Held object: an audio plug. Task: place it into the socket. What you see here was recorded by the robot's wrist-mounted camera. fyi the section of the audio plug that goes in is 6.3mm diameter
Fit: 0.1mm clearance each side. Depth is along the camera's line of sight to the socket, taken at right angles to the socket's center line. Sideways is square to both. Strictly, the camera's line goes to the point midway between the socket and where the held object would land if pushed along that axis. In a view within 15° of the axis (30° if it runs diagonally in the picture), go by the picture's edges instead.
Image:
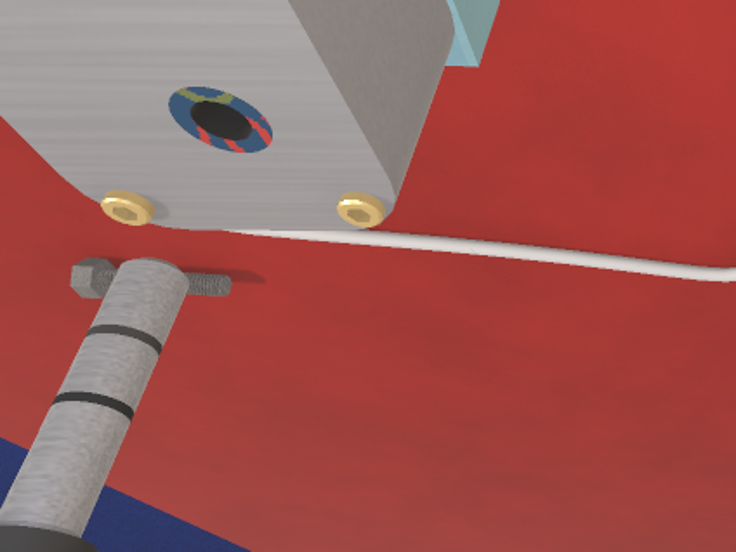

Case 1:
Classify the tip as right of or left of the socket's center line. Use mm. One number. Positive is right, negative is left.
1
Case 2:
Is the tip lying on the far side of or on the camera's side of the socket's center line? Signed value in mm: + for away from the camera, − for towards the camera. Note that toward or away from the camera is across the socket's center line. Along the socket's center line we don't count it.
2
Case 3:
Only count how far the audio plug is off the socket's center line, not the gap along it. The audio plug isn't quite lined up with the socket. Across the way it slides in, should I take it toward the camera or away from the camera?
toward
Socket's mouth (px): (221, 121)
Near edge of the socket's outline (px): (229, 106)
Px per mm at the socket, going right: 10.1
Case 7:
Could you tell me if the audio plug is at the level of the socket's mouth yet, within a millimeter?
No
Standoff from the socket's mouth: 20 mm
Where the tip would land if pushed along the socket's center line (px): (229, 135)
